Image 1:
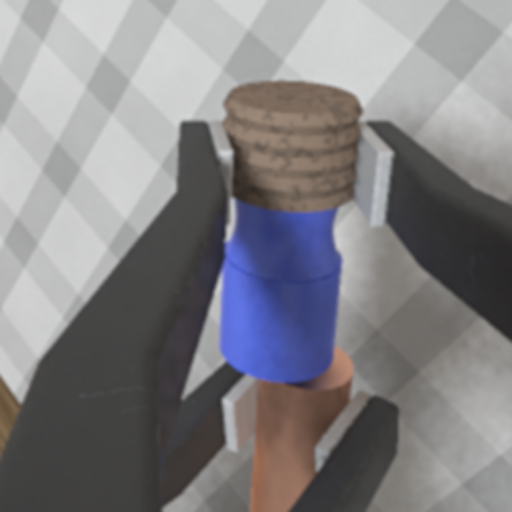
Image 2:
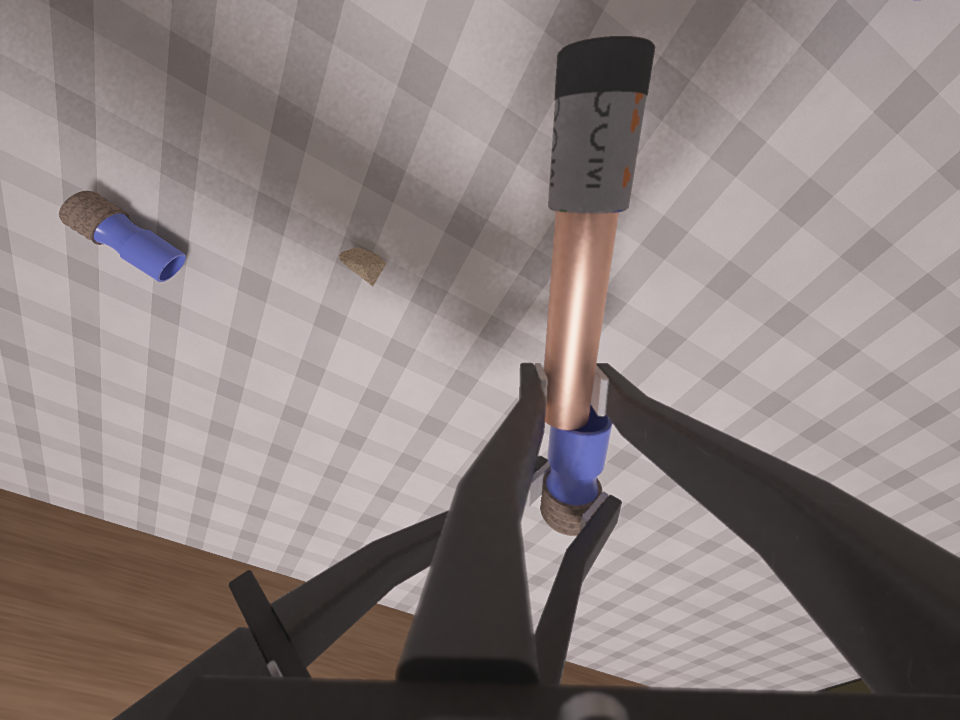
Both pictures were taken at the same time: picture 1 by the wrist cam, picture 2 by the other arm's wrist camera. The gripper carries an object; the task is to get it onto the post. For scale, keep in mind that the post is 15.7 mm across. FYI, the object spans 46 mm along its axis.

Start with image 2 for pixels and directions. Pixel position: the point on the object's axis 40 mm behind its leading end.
(569, 502)

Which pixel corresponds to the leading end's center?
(581, 416)

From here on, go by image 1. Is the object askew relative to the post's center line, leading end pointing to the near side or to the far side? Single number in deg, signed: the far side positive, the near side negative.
0

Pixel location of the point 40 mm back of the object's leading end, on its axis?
(290, 132)

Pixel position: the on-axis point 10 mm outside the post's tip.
(310, 310)

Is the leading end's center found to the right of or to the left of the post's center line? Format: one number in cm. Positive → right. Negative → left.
-0.53

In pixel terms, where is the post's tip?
(305, 361)

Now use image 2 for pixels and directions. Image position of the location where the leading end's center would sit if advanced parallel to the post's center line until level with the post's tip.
(581, 416)

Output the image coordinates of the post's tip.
(563, 415)

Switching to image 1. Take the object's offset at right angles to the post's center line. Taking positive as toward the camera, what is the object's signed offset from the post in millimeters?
-2.3 mm

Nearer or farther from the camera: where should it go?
nearer

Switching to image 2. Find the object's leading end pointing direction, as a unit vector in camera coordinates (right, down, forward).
[-0.01, -0.89, -0.46]

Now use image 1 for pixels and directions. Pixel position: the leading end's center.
(275, 348)

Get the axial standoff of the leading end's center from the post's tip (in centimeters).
0.01 cm

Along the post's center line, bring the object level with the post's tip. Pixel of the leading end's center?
(275, 349)

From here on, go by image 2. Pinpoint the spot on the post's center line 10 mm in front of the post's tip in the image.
(561, 438)

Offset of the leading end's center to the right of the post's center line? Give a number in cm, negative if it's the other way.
0.56

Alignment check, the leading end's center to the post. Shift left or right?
Left
